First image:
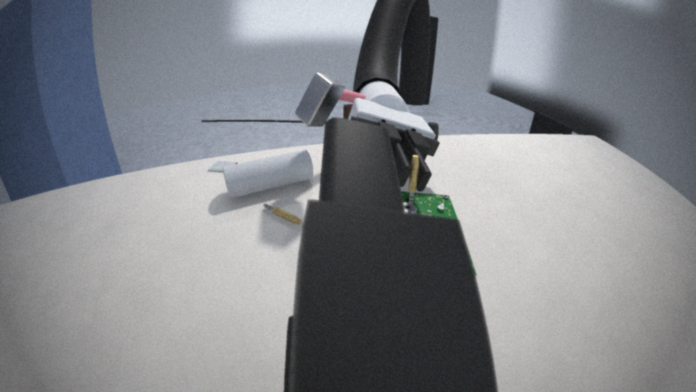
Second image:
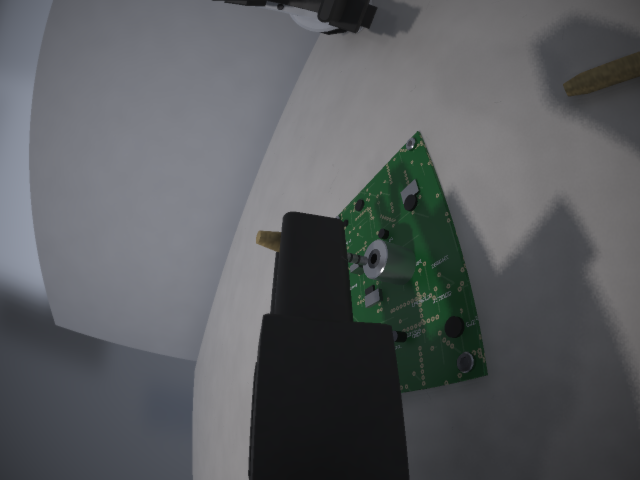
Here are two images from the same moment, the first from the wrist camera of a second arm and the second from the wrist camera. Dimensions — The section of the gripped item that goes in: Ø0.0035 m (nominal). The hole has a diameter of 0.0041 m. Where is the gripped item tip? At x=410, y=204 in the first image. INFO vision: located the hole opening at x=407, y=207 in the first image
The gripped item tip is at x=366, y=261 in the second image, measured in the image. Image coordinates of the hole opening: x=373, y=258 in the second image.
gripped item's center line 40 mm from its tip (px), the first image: x=415, y=160
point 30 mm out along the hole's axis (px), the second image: x=302, y=239
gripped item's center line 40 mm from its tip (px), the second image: x=267, y=239
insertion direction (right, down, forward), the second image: [0.89, 0.24, 0.40]
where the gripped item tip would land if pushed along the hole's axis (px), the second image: x=371, y=262
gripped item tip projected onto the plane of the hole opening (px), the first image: x=410, y=207

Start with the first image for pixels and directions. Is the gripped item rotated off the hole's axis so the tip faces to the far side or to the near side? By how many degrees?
near side, 4°

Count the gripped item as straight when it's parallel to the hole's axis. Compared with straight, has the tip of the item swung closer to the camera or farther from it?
closer

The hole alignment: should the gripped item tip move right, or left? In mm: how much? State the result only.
left, 1.9 mm

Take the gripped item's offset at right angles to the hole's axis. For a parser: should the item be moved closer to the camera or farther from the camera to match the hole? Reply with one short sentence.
It should be moved closer to the camera.

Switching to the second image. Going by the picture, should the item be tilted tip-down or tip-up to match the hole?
tip-down

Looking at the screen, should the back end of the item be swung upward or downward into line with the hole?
upward
